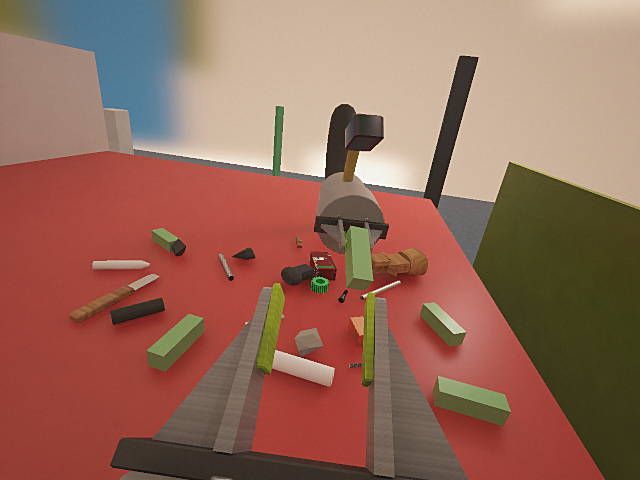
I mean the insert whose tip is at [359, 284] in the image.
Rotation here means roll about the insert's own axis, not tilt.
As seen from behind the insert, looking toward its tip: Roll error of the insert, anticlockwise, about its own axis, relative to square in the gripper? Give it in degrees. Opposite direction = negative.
8
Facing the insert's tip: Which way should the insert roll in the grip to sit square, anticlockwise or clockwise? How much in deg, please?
8° anticlockwise
